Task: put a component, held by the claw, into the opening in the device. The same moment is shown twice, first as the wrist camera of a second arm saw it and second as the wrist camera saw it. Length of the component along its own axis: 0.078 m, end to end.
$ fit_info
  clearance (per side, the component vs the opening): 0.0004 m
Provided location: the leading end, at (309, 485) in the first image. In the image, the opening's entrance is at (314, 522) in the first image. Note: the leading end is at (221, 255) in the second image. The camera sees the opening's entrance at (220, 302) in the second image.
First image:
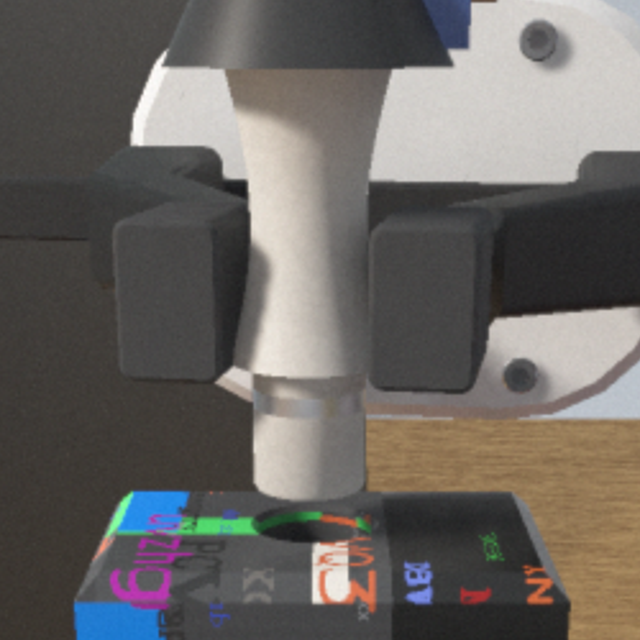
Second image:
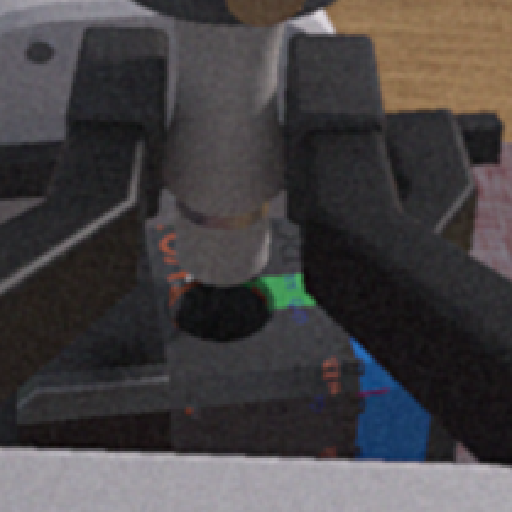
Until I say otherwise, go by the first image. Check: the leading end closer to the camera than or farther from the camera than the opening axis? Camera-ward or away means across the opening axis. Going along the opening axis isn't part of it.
closer
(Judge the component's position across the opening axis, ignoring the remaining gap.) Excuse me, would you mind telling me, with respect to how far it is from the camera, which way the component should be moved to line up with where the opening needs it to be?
Farther from the camera
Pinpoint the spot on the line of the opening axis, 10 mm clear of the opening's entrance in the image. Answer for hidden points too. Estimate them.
(314, 422)
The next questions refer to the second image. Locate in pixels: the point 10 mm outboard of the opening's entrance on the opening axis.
(222, 231)
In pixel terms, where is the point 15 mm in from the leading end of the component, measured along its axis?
(224, 144)
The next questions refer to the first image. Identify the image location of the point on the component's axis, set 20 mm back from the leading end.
(308, 270)
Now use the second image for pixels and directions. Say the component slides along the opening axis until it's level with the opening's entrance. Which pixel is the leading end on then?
(220, 287)
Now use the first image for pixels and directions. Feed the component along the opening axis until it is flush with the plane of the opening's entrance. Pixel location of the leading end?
(309, 531)
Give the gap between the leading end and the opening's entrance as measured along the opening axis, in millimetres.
4.6
